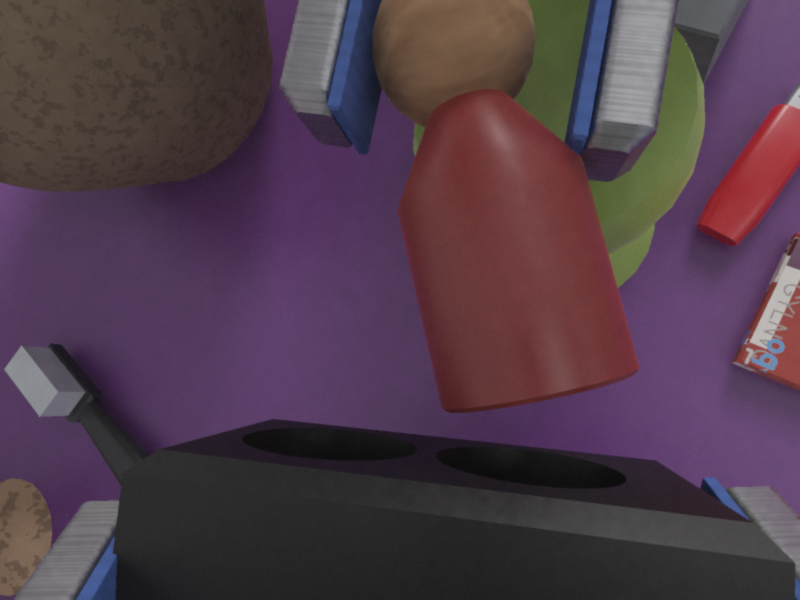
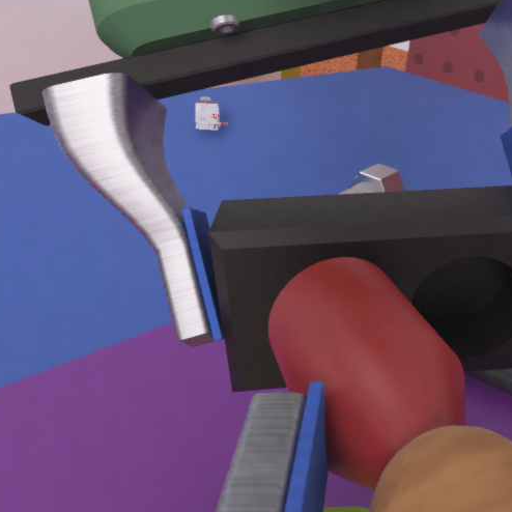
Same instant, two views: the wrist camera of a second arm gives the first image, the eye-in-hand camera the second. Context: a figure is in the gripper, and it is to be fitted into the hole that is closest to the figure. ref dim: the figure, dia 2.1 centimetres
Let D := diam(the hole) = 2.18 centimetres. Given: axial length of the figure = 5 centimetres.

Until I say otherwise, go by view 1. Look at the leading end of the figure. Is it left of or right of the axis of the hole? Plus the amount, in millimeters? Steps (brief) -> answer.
Leading end at x=537, y=391, hole at x=527, y=464
Gap along the axis ≈ 9.0 mm
Pushed straight in, it lands at x=532, y=476
Its miss has a component of 6.1 px right
Scale that way ≈ 9.21 px/mm
Offset = 6.1 / 9.21 = 0.7 mm
=> Right, 0.7 mm
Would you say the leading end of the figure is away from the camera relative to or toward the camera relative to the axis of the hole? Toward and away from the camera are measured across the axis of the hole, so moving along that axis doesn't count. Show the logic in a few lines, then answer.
View 1: leading end at x=537, y=391, hole at x=527, y=464
View 2: leading end at x=333, y=316, hole at x=335, y=318
Let g be the gap along the axis, d the offset away from view 1's camera, and s the offset to the right in view 1
s ≈ 0.7 mm
In view 1 it looks 7.7 mm out along the axis: 0.98 g + 0.18 d = 7.7
In view 2 it looks -0.4 mm out along the axis: 0.57 g + 0.82 d - 0.04 s = -0.4
Solving: g = 9.1 mm, d = -6.8 mm
=> Toward
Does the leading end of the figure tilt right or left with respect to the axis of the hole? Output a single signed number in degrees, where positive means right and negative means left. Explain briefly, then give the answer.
Leading end at x=537, y=391
30 mm back along its center line: x=473, y=132
If it were straight, that would be at x=552, y=123
The difference has a component of 78.1 px left
At about 8.94 px/mm, that's 78.1 / 8.94 = 8.7 mm
Its rear end leans asin(8.7 / 30) = 17° that way, so its leading end points right
=> 17
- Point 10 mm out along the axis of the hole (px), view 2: x=337, y=354
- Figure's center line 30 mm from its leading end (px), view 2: x=416, y=451
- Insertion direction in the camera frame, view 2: [-0.11, -0.38, 0.92]
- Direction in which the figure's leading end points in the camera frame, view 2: [-0.40, -0.33, 0.86]
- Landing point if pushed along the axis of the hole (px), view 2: x=332, y=286
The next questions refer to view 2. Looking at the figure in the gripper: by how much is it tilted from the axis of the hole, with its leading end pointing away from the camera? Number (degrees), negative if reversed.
2
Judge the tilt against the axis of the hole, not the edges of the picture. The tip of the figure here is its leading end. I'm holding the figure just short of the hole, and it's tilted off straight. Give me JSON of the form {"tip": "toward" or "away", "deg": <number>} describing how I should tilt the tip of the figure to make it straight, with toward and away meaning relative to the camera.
{"tip": "toward", "deg": 2}
